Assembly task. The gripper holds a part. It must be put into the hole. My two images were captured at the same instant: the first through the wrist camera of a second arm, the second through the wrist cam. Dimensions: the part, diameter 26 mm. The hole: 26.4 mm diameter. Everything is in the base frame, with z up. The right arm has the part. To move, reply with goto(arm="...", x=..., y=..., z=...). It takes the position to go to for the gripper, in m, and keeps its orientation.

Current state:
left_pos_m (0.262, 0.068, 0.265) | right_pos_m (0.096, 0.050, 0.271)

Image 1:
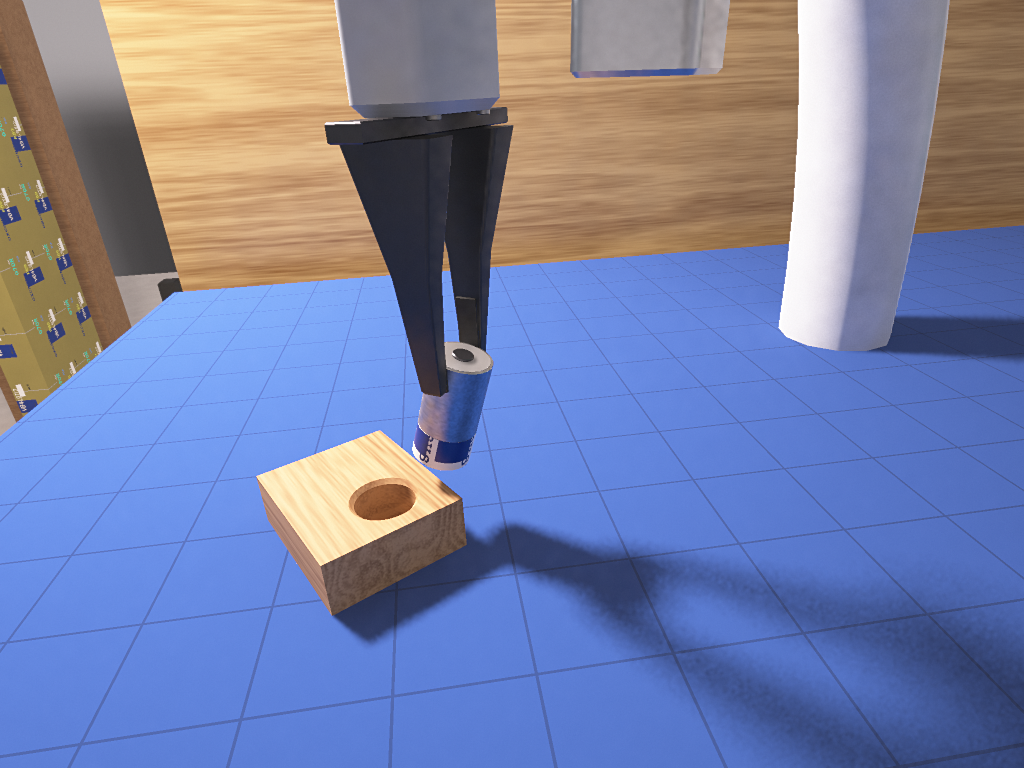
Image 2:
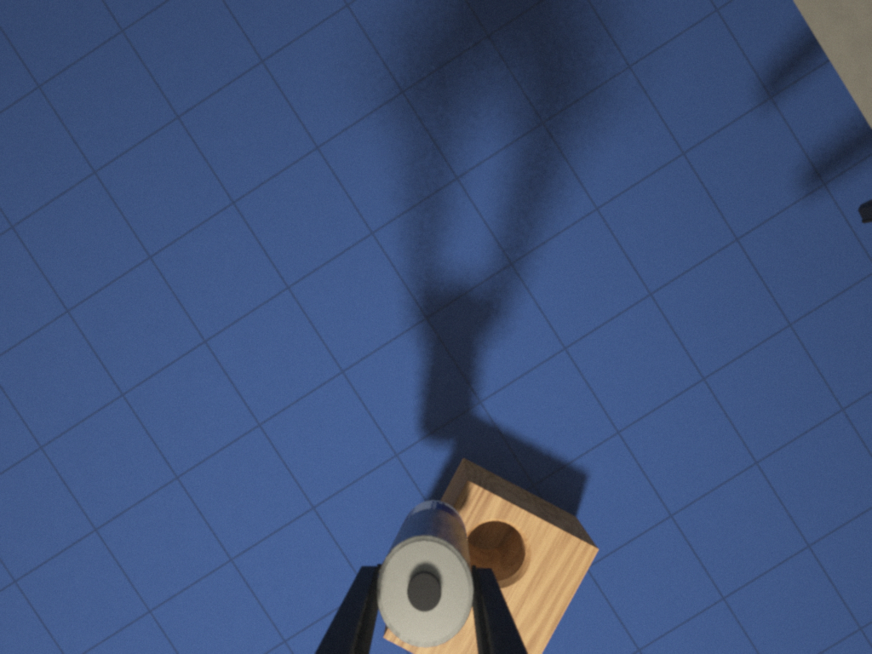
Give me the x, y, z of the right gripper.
(0.096, 0.050, 0.271)
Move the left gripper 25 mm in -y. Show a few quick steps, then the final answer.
Now at (0.262, 0.068, 0.265)
Move by (0.000, -0.025, 0.000)
x: 0.262 + 0.000 = 0.262
y: 0.068 - 0.025 = 0.043
z: 0.265 + 0.000 = 0.265
So: goto(arm="left", x=0.262, y=0.043, z=0.265)
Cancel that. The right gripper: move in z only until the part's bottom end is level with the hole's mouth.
goto(arm="right", x=0.096, y=0.050, z=0.260)
